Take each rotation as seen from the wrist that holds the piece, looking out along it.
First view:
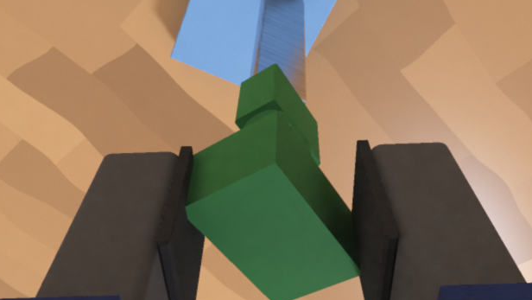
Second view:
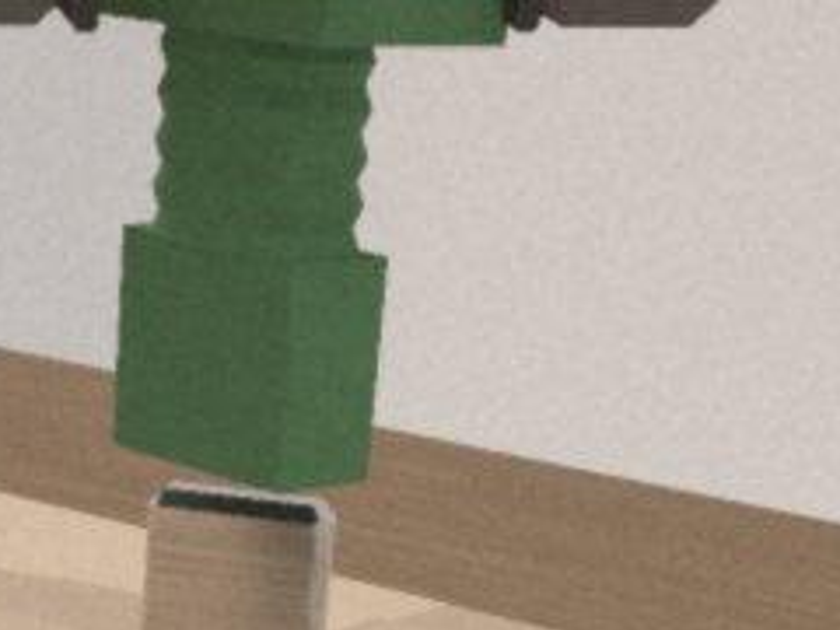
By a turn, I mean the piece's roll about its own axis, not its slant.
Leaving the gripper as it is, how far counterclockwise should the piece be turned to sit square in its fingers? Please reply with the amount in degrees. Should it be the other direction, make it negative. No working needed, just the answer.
-31
